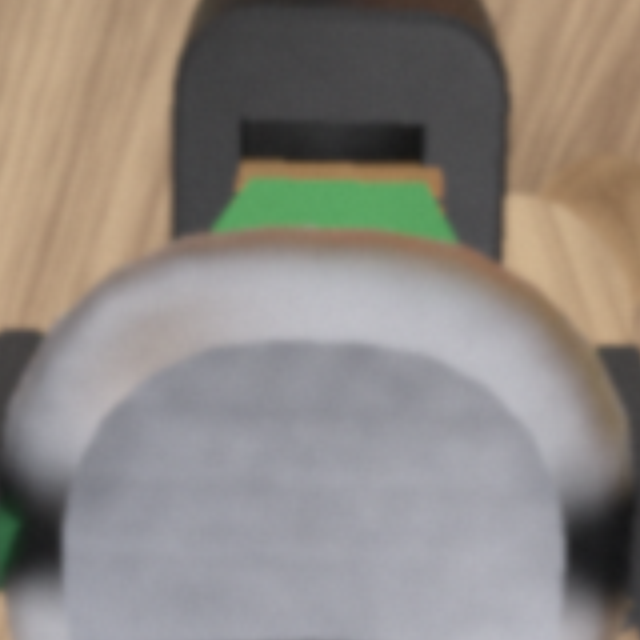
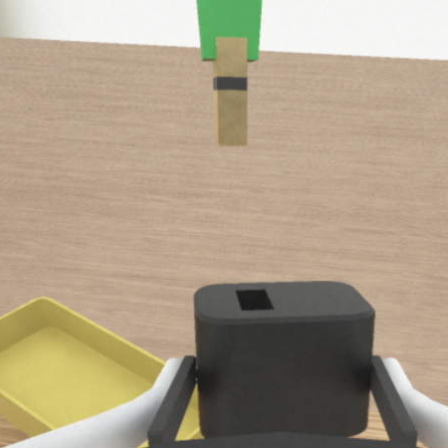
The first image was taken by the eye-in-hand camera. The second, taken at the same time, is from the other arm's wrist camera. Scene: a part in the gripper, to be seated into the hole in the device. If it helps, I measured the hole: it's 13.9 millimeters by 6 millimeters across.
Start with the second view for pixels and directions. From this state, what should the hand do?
Shift the part 4.0 mm to the right. Then guide it straight in.
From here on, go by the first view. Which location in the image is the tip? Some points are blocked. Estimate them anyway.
(340, 199)
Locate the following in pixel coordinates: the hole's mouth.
(332, 160)
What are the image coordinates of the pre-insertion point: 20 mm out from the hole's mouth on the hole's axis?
(331, 226)
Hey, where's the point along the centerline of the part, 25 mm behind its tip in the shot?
(332, 307)
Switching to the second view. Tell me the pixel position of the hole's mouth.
(254, 299)
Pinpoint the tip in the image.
(230, 143)
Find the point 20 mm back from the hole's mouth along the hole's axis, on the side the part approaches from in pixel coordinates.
(253, 191)
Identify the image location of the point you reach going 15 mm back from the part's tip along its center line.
(228, 47)
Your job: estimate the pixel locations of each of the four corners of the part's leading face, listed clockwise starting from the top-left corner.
(215, 140), (240, 140), (246, 145), (219, 145)
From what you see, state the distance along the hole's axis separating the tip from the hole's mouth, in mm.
28.2 mm
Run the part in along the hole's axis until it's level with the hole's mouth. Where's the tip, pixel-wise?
(233, 299)
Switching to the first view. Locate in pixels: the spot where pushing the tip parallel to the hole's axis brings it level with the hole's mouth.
(340, 109)
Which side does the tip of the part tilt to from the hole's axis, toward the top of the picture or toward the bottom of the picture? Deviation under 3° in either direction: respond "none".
none
